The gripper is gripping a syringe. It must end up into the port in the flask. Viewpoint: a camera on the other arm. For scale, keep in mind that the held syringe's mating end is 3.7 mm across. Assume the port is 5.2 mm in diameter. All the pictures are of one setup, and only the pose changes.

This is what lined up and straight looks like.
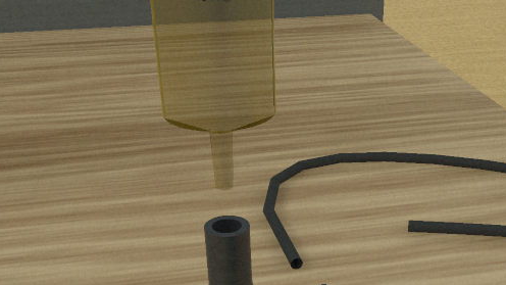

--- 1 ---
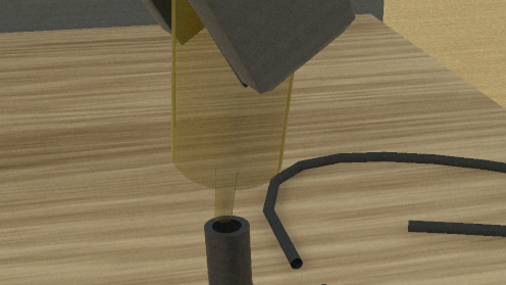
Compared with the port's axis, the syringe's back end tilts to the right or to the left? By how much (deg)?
6° right

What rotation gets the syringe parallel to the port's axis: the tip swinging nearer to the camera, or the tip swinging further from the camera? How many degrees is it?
14° nearer

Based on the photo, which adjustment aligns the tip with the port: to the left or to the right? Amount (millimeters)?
0.5 mm right

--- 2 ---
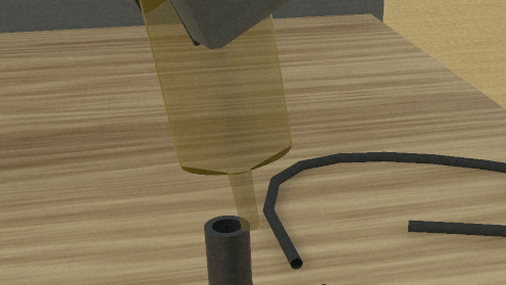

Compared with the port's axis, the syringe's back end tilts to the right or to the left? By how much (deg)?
8° left

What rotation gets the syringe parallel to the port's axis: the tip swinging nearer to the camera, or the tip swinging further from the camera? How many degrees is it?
3° further

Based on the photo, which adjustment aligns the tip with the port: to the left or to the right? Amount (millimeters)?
3.9 mm left

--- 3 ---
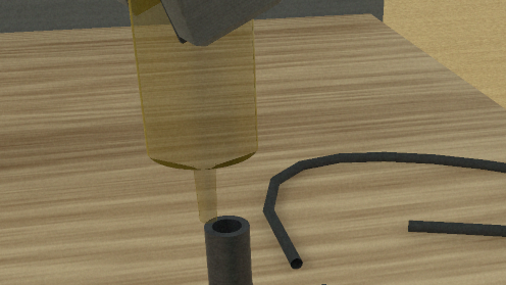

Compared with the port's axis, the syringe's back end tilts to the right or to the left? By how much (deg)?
0°

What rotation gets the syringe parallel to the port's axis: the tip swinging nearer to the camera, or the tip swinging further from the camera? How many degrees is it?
0°

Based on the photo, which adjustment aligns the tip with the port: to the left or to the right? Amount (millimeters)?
3.0 mm right

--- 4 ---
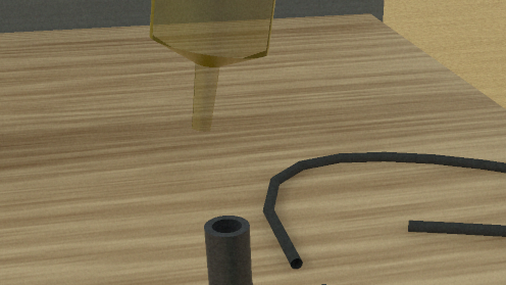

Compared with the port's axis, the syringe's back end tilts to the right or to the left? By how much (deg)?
10° right

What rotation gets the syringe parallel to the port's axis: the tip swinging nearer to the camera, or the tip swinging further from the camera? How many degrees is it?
4° further

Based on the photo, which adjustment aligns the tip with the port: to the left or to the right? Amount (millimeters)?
3.1 mm right

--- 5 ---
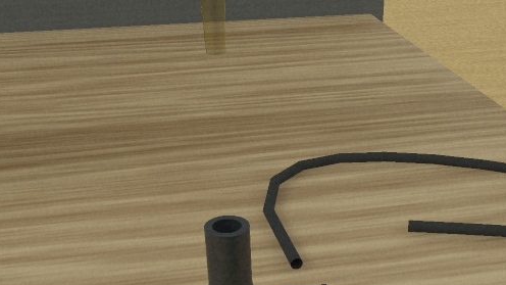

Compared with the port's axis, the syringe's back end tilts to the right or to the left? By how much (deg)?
0°

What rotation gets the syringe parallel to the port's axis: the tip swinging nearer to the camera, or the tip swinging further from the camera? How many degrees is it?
0°

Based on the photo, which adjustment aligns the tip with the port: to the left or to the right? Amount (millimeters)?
0.0 mm

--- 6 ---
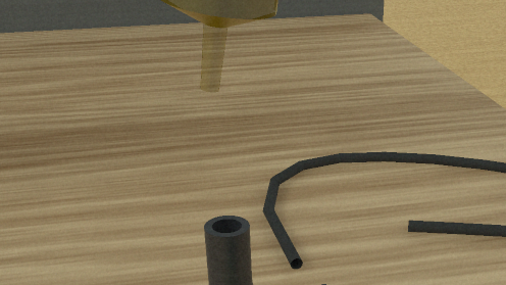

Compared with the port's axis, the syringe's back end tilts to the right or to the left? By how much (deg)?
9° right

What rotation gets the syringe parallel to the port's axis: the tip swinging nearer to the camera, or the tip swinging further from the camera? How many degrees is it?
1° further

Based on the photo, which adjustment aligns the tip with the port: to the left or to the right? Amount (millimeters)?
1.3 mm right
